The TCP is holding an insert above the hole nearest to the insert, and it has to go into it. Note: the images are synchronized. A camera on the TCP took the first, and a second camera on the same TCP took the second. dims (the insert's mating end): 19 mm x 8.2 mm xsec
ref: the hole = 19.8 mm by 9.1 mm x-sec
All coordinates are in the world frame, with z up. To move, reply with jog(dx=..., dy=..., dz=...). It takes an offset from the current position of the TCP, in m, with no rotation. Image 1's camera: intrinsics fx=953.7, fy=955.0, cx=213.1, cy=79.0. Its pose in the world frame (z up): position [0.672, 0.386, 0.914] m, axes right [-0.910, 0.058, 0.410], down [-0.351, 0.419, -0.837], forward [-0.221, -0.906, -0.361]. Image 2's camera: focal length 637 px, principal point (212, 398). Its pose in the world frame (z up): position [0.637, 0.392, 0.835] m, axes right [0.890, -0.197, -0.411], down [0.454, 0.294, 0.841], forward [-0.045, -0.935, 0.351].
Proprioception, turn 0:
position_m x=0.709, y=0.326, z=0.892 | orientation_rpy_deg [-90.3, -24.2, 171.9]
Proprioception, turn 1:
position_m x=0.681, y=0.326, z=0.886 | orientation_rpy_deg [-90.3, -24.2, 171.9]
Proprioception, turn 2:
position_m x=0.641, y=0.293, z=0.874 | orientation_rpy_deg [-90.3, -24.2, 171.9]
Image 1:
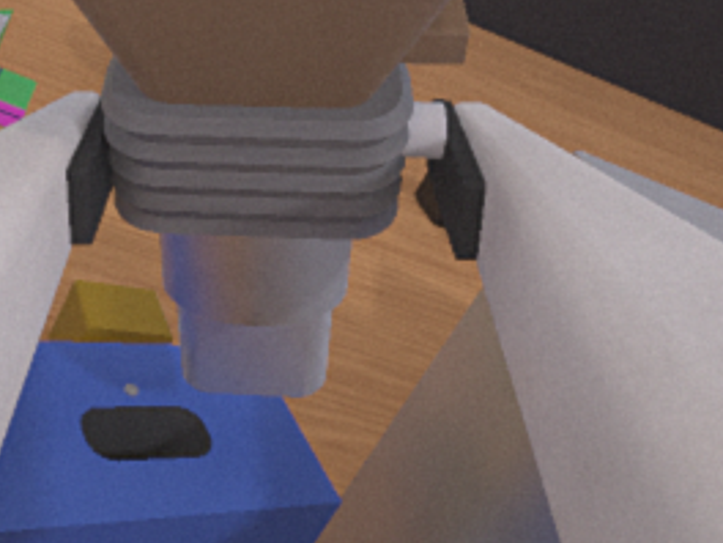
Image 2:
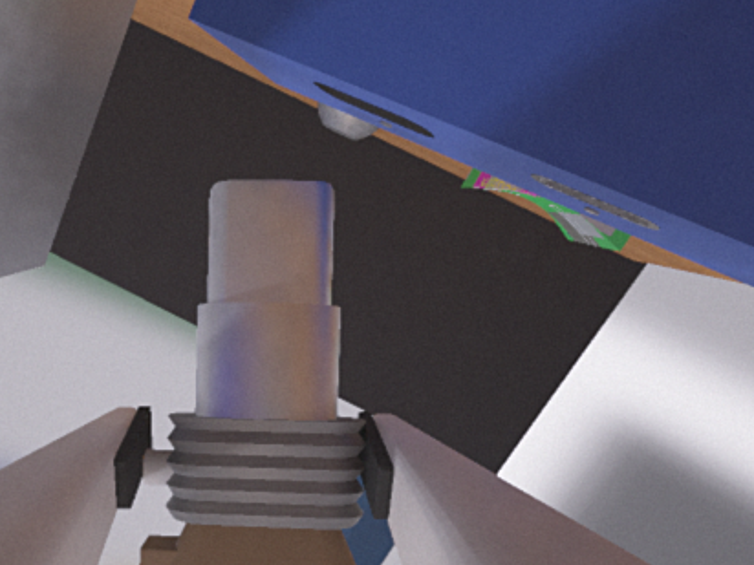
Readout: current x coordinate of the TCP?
0.641 m
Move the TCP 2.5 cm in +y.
jog(dx=0.000, dy=0.025, dz=0.000)
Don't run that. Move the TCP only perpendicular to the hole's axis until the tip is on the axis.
jog(dx=0.008, dy=-0.001, dz=0.000)
